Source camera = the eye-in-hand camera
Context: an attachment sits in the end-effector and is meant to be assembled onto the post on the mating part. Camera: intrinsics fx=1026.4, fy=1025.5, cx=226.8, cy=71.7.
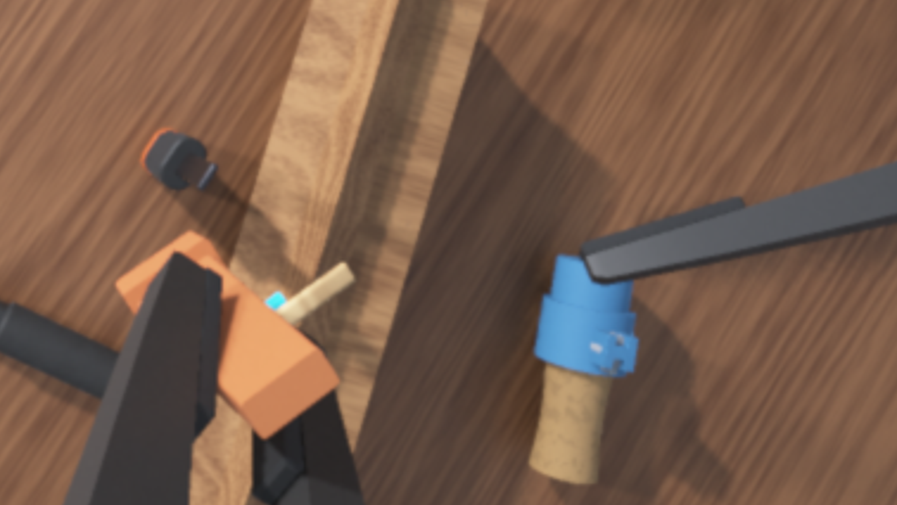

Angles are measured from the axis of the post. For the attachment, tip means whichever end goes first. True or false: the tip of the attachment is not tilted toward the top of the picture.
True
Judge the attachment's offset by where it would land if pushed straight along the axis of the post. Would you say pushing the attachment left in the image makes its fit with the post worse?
Yes
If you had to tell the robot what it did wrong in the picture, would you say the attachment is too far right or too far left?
I'd say it's too far left.
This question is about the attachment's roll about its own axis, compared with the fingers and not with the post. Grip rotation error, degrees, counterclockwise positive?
-23.4°
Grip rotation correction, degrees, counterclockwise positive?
+23.4°
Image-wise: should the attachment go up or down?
Up
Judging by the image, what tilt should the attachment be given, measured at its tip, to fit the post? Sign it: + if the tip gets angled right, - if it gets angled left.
1.6°
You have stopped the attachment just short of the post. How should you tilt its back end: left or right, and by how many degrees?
Left, 1.6°
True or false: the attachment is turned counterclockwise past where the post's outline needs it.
False
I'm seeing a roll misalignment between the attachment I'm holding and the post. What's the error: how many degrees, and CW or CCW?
23.4° CW
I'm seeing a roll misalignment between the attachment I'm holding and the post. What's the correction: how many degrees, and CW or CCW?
23.4° CCW
